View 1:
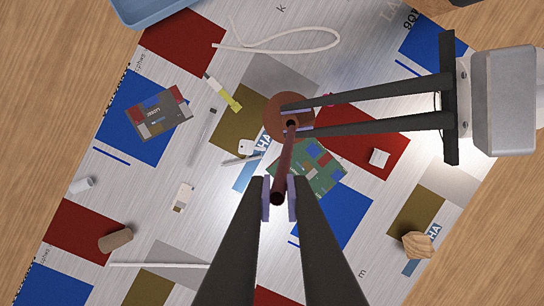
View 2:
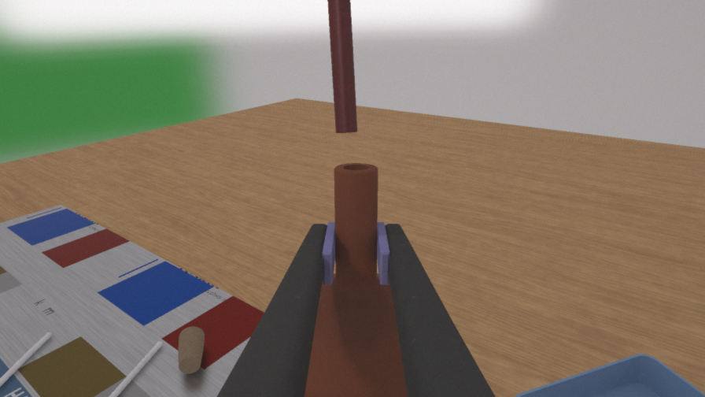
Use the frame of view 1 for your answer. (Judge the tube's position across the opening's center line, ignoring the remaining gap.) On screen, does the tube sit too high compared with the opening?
No

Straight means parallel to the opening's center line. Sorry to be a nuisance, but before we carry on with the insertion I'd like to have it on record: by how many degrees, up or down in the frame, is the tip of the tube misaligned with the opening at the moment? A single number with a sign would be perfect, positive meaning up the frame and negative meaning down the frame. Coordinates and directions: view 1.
+3.8°

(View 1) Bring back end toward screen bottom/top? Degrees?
Toward screen top, 3.8°

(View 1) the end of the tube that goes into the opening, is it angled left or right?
right
